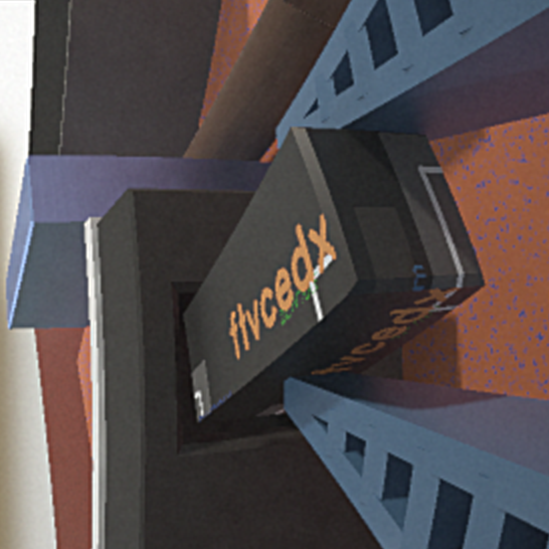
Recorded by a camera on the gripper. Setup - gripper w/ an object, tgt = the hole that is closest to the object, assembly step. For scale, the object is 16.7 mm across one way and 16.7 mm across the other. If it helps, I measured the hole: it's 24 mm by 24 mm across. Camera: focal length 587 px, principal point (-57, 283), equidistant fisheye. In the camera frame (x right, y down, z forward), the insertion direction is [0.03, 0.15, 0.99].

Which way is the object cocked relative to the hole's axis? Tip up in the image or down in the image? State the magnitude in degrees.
17° down

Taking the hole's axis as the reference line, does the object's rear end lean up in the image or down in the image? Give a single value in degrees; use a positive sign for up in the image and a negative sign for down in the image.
17

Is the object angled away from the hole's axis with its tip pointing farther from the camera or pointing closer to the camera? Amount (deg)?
6° farther

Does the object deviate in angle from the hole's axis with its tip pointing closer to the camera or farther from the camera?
Farther

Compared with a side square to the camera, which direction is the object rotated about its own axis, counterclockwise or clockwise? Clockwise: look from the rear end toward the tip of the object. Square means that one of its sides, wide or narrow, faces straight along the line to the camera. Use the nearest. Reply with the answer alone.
Clockwise

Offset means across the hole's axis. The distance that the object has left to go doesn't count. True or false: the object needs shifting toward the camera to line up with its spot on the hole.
False

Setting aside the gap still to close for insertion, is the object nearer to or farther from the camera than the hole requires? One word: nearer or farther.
nearer

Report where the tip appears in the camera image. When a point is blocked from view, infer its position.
(240, 364)

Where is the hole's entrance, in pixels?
(251, 364)

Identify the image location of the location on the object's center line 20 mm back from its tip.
(292, 313)

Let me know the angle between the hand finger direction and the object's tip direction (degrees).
26

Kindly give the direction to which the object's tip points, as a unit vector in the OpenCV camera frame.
[0.12, 0.43, 0.89]

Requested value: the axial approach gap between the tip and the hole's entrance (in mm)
4.0

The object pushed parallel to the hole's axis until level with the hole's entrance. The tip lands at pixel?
(229, 365)
